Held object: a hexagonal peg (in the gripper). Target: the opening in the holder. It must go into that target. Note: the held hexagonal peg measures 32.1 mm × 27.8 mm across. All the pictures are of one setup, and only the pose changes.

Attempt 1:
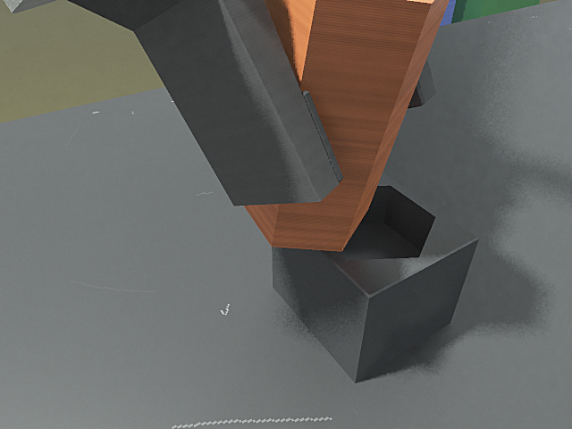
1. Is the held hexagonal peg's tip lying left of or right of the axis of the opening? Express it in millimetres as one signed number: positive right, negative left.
-16.6
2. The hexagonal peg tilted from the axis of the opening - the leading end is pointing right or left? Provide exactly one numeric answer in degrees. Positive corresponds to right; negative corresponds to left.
-9
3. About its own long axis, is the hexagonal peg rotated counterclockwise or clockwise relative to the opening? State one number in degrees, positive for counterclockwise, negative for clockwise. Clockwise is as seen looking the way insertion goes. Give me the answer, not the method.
-2
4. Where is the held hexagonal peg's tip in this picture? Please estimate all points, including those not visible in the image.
(304, 204)
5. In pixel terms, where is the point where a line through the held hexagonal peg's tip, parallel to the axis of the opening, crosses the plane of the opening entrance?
(303, 221)

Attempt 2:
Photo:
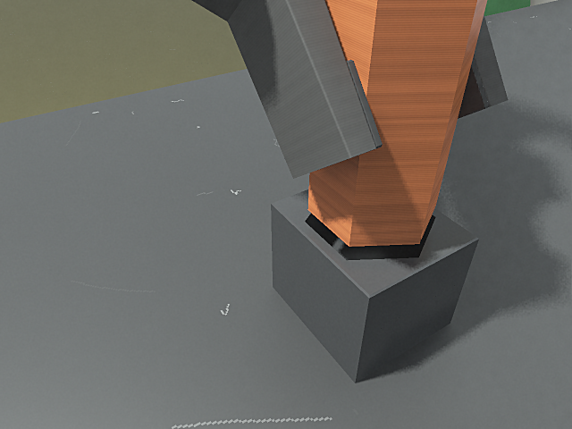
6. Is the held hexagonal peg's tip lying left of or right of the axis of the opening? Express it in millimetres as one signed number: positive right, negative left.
0.0
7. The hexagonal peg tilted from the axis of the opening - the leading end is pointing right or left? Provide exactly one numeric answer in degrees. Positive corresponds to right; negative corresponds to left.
0
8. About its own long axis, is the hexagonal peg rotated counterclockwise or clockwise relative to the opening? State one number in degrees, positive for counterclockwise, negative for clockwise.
0
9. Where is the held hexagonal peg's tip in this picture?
(372, 207)
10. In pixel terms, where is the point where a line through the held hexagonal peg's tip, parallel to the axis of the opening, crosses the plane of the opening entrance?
(370, 219)

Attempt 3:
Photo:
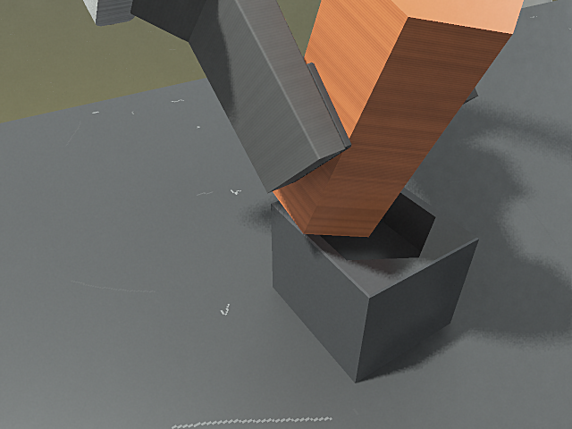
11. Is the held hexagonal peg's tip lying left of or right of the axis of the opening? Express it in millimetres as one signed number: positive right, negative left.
-11.1
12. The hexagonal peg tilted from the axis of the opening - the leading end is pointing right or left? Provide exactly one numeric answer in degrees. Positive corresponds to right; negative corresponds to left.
-15
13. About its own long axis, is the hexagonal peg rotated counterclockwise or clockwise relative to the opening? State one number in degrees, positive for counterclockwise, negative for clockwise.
3
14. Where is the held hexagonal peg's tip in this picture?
(329, 187)
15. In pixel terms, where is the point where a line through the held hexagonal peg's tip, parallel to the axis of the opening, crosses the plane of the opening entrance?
(327, 210)

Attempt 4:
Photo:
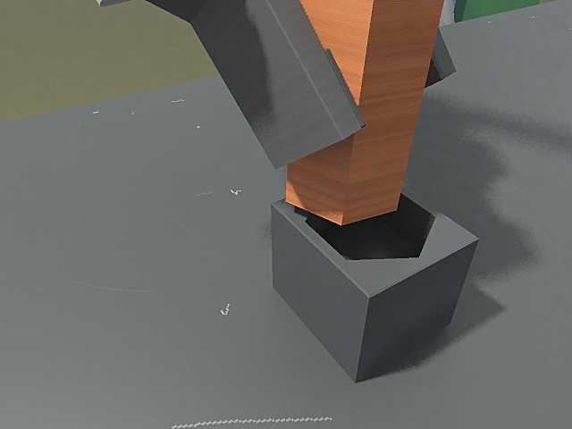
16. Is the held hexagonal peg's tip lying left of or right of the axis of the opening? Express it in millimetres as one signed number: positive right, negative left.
-8.6
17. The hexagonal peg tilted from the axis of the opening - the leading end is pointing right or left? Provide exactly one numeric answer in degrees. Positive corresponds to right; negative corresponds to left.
-2
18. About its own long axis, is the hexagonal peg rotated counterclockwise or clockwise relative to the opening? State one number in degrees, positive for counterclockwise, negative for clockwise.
22
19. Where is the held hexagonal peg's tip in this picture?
(340, 188)
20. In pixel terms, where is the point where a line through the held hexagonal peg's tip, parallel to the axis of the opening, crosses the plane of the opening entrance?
(339, 198)

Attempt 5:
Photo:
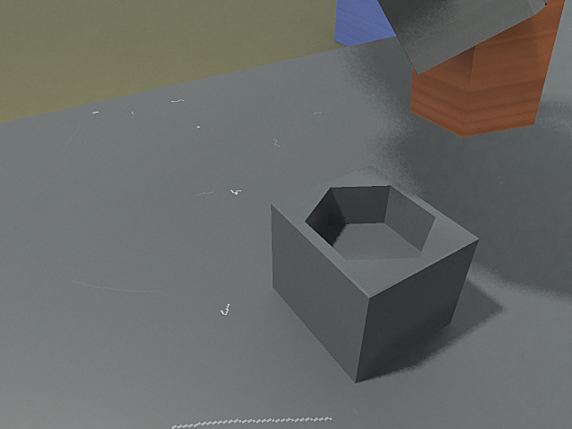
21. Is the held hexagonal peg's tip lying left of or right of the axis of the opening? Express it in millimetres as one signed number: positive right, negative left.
18.8
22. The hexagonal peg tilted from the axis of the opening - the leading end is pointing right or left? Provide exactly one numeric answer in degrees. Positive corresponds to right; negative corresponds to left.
7
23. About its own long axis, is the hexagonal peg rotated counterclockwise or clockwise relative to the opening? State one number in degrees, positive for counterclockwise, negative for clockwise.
2
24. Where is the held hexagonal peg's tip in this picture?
(475, 100)
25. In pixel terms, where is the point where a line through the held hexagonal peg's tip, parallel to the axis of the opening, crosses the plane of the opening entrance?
(452, 183)

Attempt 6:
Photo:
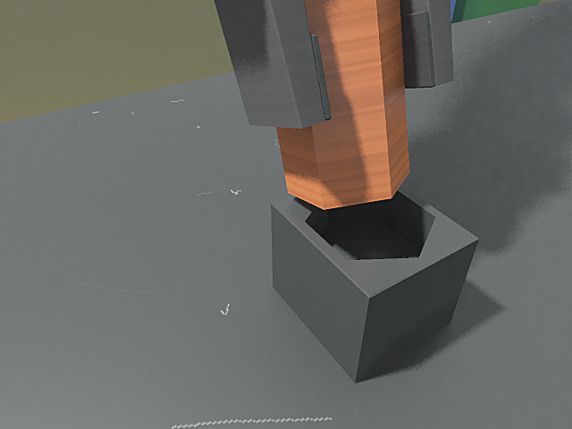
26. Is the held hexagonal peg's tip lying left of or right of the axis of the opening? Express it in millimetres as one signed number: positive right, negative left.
-6.7
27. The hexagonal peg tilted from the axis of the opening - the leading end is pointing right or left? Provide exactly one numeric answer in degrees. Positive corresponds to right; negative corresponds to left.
12
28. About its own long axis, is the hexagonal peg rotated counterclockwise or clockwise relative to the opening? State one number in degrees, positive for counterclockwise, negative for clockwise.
0
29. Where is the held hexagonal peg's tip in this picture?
(348, 182)
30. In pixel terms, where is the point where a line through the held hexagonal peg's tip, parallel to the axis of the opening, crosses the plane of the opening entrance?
(346, 198)
